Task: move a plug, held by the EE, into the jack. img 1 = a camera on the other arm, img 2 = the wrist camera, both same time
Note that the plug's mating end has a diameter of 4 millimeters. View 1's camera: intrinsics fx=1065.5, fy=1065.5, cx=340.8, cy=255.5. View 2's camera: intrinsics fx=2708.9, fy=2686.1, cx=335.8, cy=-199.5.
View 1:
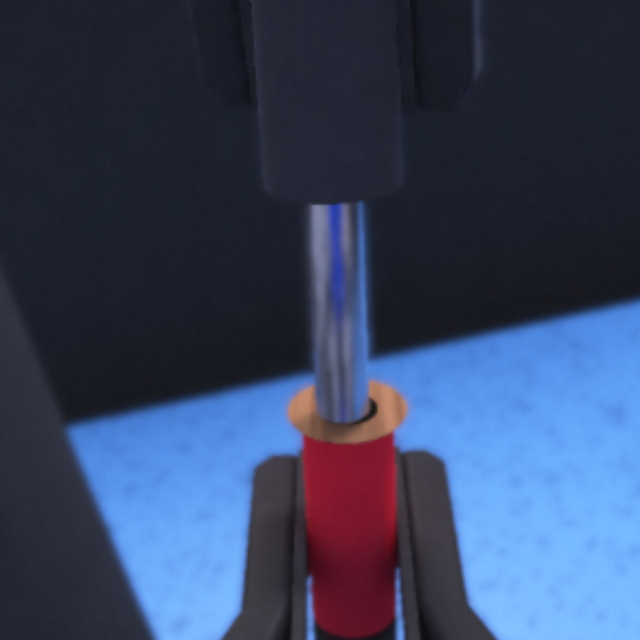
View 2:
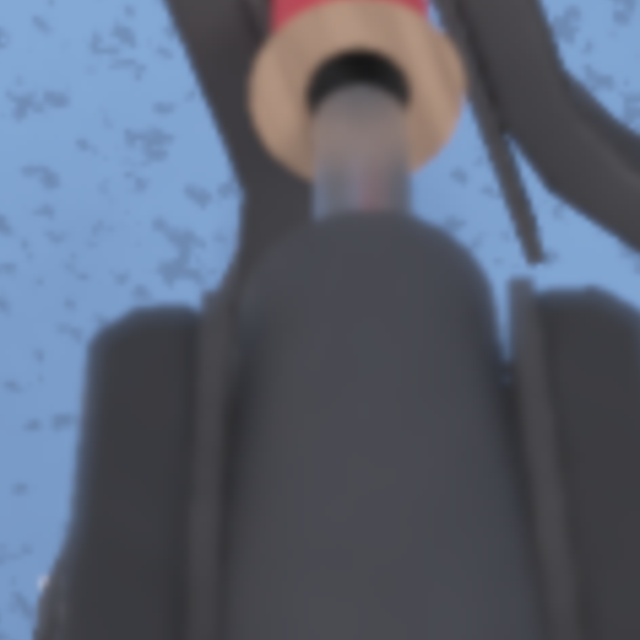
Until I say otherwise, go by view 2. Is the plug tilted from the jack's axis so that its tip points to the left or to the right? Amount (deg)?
Right, 1°
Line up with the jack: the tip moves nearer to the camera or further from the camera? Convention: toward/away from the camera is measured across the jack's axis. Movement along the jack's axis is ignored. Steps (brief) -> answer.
View 2: tip at (359, 123), jack at (358, 94)
View 1: tip at (343, 415), jack at (347, 409)
Let g be the gap along the axis, d the offset away from view 2's camera, and s the offset to the right in view 2
s ≈ 0.0 mm
In view 2 it looks 1.3 mm out along the axis: 0.45 g + 0.89 d = 1.3
In view 1 it looks -0.5 mm out along the axis: 0.85 g - 0.52 d - 0.13 s = -0.5
Solving: g = 0.2 mm, d = 1.3 mm
Answer: Nearer
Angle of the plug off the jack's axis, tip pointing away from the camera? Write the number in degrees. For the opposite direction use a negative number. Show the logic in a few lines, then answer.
If it were straight, the plug would be seen about 27° from end-on
It's seen about 24° from end-on
Its tail end leans 27 - 24 = 3° nearer to the camera, so its tip points further from the camera
Answer: +3
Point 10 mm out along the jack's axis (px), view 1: (343, 289)
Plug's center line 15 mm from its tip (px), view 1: (335, 224)
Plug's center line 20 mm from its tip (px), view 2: (370, 353)
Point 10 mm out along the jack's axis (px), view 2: (368, 207)
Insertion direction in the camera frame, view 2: [-0.03, -0.35, 0.94]
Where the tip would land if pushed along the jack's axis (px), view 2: (359, 121)
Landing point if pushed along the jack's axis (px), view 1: (343, 418)
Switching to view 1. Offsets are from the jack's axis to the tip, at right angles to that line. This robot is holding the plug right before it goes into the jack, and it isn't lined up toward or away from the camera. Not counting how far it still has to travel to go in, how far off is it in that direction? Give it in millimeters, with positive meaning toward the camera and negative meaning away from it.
+1.3 mm
